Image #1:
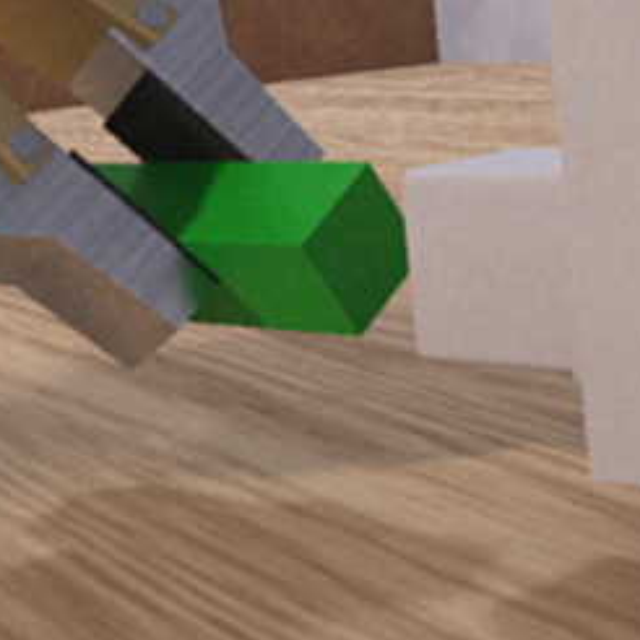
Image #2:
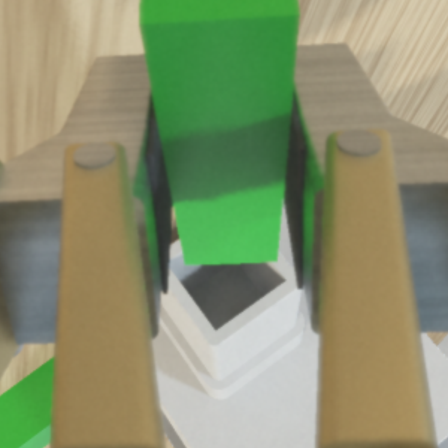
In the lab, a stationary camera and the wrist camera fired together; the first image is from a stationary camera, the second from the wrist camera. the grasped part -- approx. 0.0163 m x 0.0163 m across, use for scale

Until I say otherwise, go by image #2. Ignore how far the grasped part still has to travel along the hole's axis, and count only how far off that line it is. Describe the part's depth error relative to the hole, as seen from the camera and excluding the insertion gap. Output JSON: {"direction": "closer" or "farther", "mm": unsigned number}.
{"direction": "farther", "mm": 1}
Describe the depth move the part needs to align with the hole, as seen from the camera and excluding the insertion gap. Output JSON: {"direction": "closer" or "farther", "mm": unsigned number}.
{"direction": "closer", "mm": 1}
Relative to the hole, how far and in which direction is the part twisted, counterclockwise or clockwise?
It's twisted 34° clockwise.
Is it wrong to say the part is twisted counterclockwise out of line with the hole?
Yes
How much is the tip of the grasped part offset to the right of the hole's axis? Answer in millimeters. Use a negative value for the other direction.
+1
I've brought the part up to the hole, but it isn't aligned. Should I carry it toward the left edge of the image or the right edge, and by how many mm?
The left edge, 1 mm
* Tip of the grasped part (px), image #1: (365, 248)
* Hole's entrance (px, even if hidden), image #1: (473, 251)
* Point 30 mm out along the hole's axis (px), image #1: (309, 245)
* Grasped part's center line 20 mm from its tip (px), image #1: (265, 245)
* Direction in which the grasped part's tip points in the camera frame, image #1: [0.71, -0.03, -0.70]
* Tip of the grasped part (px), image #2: (228, 221)
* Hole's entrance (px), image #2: (225, 271)
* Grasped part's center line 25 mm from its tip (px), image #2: (225, 152)
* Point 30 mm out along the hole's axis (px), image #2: (220, 207)
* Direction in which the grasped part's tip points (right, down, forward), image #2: [0.09, 0.53, 0.85]
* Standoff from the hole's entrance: 21 mm
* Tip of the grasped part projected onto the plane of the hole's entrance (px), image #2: (231, 264)
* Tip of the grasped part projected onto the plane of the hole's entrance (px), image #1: (483, 253)
